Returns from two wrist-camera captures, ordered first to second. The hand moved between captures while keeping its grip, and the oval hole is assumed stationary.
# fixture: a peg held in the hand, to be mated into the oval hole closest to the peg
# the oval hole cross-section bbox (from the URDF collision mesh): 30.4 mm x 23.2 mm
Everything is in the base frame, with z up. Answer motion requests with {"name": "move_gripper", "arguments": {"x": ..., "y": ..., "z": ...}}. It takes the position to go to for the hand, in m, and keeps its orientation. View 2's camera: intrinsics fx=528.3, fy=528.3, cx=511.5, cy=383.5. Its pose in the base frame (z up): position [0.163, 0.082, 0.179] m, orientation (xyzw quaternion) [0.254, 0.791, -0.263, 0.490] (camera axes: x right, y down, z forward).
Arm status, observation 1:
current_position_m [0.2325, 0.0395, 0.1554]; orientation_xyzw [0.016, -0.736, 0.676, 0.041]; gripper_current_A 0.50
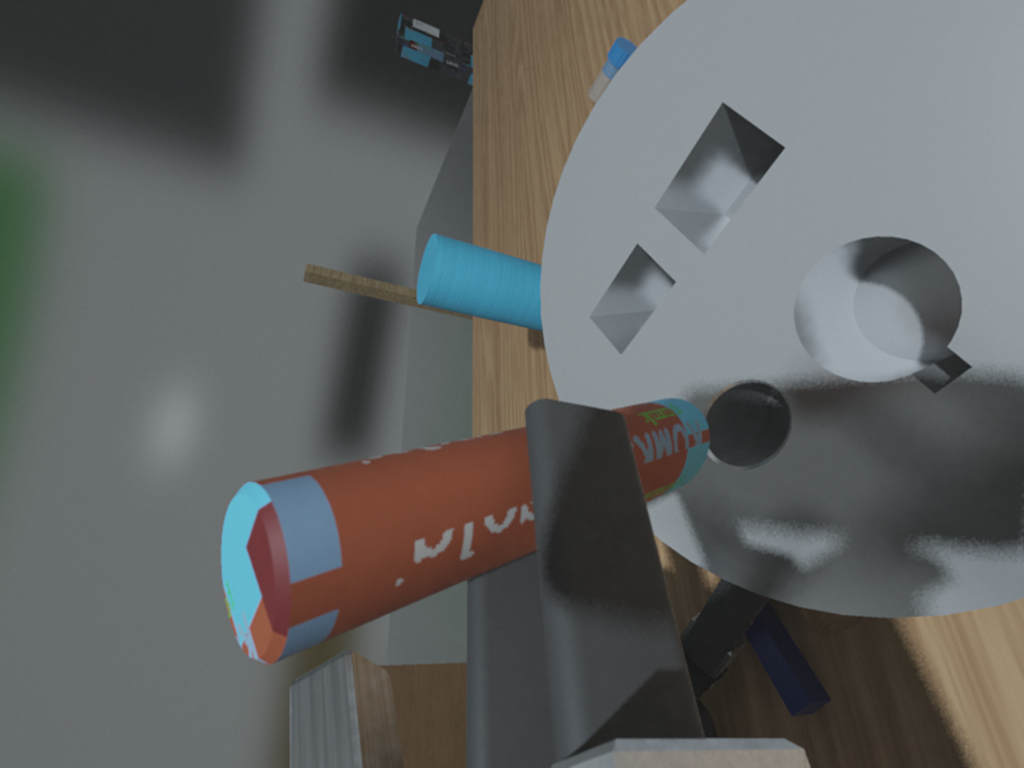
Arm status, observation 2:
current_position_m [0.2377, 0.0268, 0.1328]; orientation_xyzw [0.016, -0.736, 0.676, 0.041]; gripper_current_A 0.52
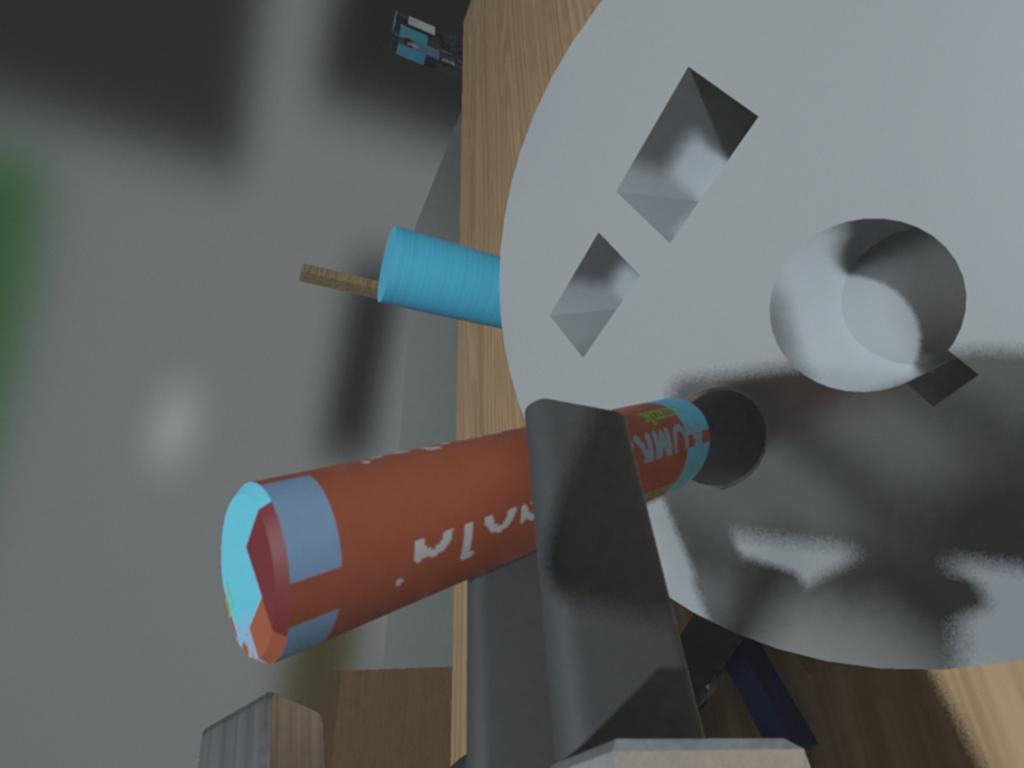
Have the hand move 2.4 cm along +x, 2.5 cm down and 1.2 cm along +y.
{"name": "move_gripper", "arguments": {"x": 0.2617, "y": 0.0388, "z": 0.1078}}

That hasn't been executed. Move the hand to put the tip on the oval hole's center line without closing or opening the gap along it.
{"name": "move_gripper", "arguments": {"x": 0.2378, "y": 0.0297, "z": 0.1315}}
